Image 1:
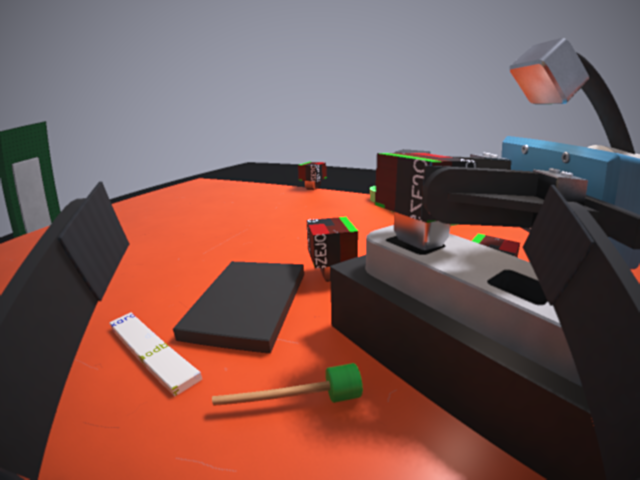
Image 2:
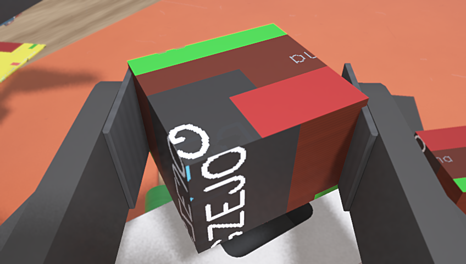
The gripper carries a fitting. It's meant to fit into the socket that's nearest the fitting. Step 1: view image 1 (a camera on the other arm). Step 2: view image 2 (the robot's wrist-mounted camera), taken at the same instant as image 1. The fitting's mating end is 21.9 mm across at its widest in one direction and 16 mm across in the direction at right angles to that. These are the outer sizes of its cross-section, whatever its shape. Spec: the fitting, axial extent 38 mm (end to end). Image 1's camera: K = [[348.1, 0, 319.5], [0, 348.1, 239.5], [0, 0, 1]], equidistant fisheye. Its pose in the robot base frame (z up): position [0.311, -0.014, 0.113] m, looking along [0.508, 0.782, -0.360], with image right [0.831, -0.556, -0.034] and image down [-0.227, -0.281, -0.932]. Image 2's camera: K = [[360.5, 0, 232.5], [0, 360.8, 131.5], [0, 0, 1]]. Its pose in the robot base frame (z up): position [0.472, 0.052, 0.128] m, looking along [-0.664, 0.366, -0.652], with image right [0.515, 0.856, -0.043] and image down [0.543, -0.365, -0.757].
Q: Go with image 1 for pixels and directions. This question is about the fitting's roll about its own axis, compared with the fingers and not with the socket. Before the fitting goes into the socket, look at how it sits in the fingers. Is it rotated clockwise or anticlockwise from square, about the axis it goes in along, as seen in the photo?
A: It's rotated anticlockwise from square.
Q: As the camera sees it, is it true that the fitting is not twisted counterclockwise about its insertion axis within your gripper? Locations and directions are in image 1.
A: No
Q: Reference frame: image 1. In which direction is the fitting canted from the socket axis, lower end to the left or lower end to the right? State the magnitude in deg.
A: 2 deg left
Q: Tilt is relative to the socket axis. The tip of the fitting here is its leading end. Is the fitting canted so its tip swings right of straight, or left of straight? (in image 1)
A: Left
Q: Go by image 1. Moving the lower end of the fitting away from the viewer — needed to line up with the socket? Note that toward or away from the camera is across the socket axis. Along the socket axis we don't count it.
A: Yes
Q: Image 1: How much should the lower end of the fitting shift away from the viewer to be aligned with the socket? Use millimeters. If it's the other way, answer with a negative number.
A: 3.7
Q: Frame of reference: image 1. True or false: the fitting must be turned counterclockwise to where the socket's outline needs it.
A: True
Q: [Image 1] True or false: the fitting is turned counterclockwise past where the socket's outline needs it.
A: False
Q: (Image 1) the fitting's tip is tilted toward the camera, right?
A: yes
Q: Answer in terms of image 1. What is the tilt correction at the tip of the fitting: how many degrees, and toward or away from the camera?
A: 3° away from the camera
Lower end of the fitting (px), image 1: (420, 241)
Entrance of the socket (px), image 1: (415, 242)
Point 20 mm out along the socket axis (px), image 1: (417, 200)
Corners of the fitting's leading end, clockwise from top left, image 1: (396, 238), (416, 234), (443, 245), (424, 250)
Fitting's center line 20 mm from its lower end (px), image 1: (424, 197)
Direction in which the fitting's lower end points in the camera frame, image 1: [-0.01, 0.95, 0.32]
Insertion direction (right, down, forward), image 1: [0.03, 0.93, 0.36]
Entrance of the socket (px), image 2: (255, 208)
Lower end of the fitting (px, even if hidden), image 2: (238, 206)
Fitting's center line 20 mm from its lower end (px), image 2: (239, 149)
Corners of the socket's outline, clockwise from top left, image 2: (194, 205), (273, 166), (319, 212), (232, 263)
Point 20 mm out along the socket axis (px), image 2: (255, 151)
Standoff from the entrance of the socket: 2.1 mm
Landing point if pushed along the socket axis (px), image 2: (239, 211)
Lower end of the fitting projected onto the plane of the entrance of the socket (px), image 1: (419, 246)
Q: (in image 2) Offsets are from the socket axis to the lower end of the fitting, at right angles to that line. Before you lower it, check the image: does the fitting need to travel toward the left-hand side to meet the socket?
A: No
